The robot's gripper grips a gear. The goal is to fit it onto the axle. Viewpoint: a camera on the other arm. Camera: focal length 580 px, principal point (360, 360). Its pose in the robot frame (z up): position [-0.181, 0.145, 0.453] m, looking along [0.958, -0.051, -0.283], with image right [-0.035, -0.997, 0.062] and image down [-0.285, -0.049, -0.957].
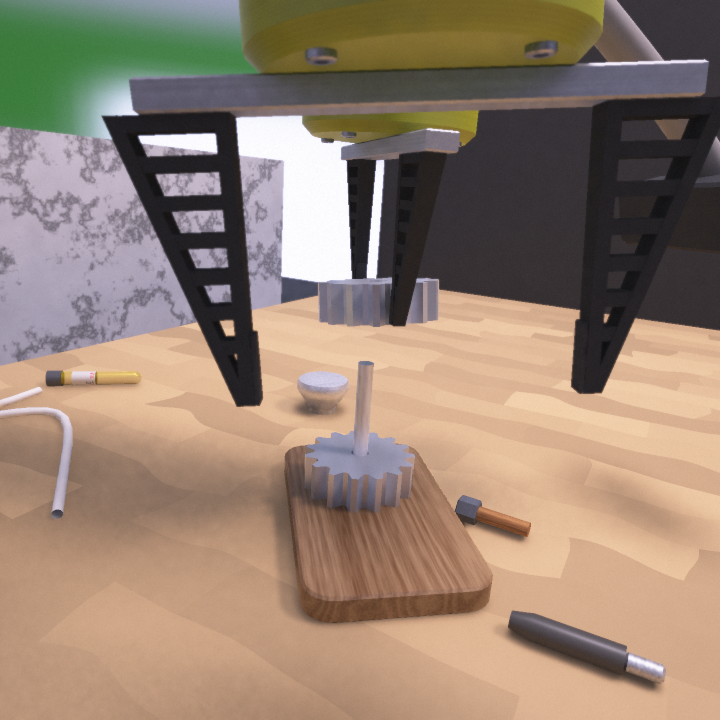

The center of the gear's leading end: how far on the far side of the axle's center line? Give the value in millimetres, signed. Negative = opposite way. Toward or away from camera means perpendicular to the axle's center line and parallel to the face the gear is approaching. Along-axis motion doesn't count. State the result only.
-3
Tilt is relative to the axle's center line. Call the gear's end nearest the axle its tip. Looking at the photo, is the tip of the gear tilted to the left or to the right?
To the right.
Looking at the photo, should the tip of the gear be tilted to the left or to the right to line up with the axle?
To the left.
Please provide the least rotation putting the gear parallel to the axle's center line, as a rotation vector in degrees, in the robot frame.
[5, -6, 0]
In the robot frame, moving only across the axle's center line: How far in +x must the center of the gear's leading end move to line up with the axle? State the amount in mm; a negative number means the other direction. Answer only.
4
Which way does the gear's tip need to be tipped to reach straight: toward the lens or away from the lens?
Away from the lens, by 5.5°.
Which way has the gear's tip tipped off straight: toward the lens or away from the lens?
Toward the lens, by 5.5°.
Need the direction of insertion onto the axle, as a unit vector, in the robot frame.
[0.00, 0.00, -1.00]
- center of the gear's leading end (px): (378, 318)
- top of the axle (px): (366, 363)
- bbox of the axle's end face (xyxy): [358, 360, 373, 365]
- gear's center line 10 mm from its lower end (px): (378, 293)
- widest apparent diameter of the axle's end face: 16 px
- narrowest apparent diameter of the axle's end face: 5 px
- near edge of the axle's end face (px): (365, 365)
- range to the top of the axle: 24.1 cm
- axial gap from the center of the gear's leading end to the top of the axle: 20 mm
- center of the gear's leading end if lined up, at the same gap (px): (369, 316)
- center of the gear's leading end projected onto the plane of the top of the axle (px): (375, 366)
